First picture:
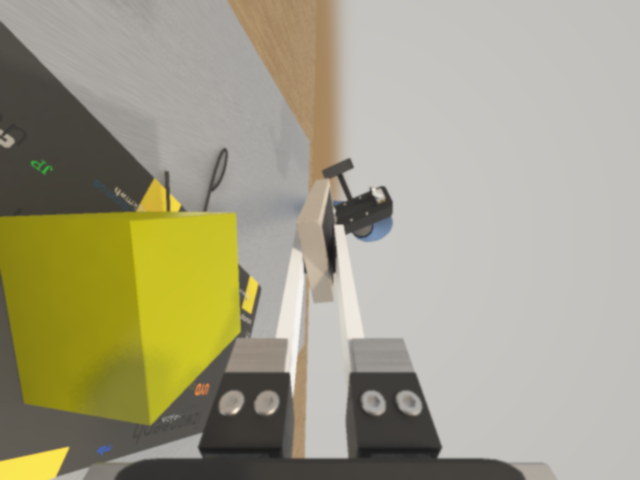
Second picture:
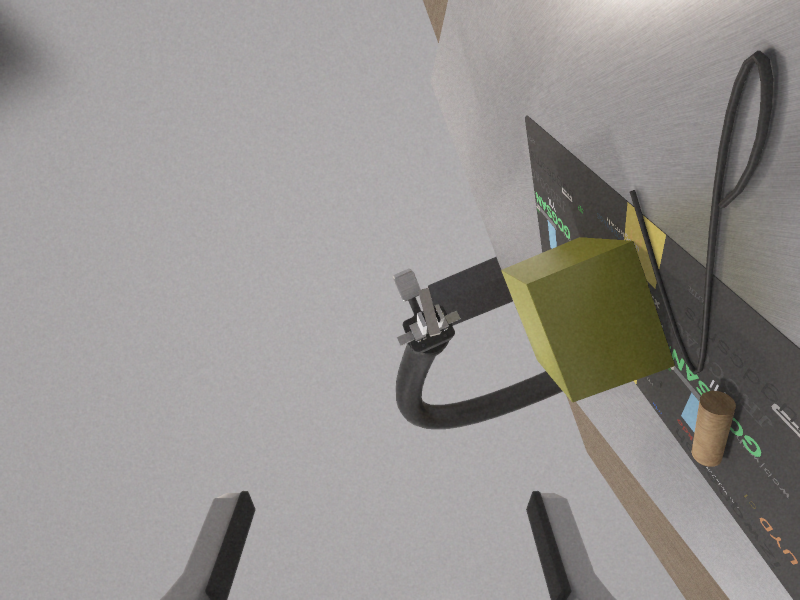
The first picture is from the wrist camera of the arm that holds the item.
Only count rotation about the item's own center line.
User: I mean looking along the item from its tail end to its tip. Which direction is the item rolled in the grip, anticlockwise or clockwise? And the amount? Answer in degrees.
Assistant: anticlockwise, 10°
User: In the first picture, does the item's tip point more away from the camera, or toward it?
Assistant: away
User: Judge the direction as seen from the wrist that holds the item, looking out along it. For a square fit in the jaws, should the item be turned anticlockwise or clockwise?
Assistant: clockwise
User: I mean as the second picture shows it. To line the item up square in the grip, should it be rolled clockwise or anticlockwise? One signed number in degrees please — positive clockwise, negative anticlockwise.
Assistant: -10
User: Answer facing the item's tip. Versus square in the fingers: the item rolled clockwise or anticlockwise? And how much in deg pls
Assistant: clockwise, 10°
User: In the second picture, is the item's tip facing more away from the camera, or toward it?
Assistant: toward
